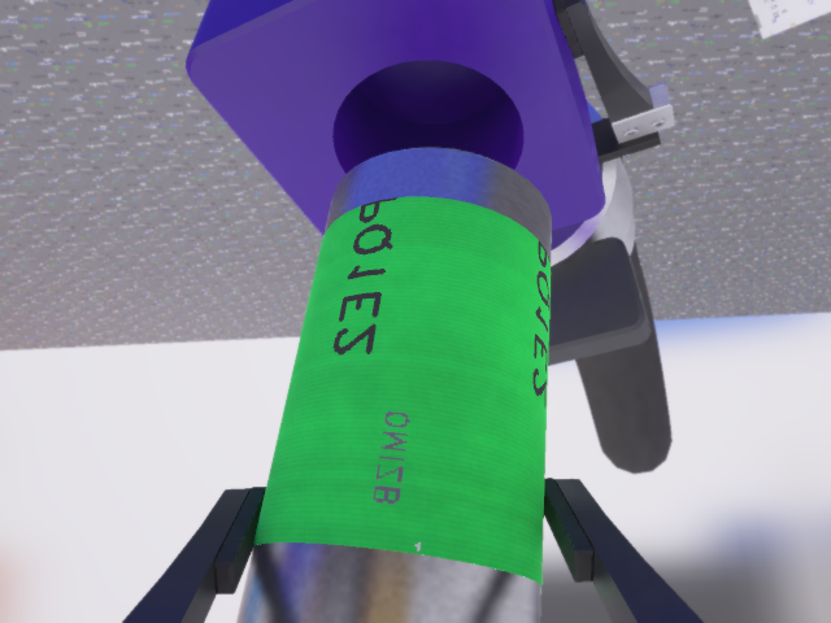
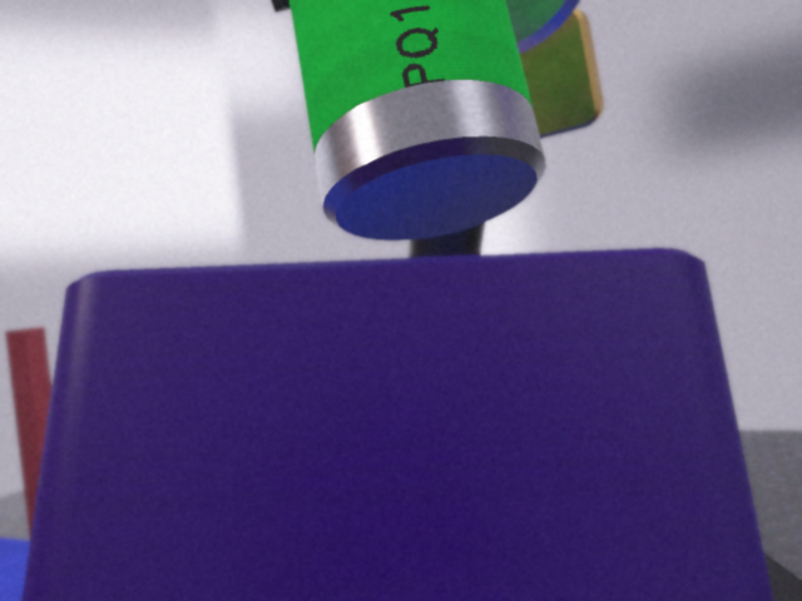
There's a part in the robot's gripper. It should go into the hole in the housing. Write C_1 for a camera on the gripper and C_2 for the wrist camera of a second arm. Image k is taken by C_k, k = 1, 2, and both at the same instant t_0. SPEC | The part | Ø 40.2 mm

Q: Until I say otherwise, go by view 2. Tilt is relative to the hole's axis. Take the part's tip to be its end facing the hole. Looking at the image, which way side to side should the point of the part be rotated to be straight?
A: Left
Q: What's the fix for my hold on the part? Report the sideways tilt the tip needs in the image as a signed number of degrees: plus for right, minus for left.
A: -8°
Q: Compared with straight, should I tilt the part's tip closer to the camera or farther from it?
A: Closer to the camera.
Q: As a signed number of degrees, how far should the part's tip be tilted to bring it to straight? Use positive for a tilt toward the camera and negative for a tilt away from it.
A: +5°
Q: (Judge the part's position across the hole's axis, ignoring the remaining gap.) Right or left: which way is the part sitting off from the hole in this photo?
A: right
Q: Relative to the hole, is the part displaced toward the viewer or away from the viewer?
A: Away from the viewer
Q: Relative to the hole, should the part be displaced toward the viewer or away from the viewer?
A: Toward the viewer
